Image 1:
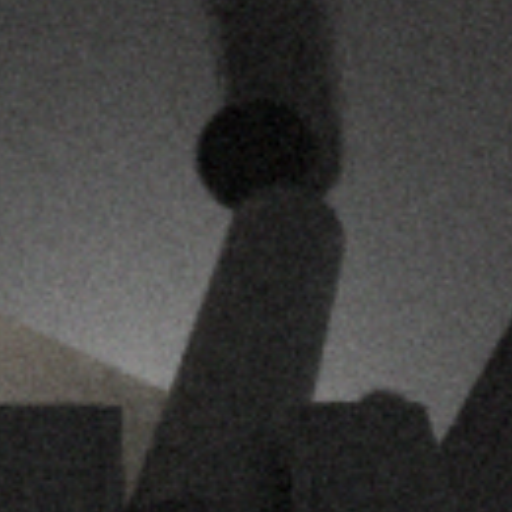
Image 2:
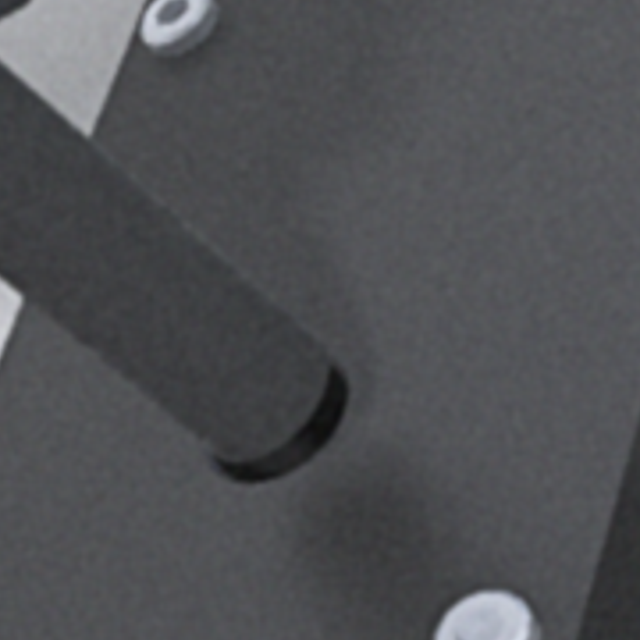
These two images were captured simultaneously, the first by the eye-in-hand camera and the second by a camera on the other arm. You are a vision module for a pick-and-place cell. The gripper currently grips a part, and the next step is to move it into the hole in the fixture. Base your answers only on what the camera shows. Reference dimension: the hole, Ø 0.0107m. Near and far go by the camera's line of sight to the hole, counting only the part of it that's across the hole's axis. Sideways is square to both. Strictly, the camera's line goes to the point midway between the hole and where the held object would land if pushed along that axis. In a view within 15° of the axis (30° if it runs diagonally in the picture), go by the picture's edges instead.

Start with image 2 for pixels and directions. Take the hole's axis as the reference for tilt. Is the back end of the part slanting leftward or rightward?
It slants leftward.
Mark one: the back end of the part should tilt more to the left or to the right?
right
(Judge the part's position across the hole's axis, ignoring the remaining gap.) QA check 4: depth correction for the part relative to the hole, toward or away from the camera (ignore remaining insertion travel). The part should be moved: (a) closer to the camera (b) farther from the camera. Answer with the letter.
b
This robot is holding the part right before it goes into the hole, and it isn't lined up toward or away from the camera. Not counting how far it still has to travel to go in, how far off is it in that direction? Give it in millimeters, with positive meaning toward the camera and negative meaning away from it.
+6 mm
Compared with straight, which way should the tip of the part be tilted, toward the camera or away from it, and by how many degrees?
Away from the camera, 4°
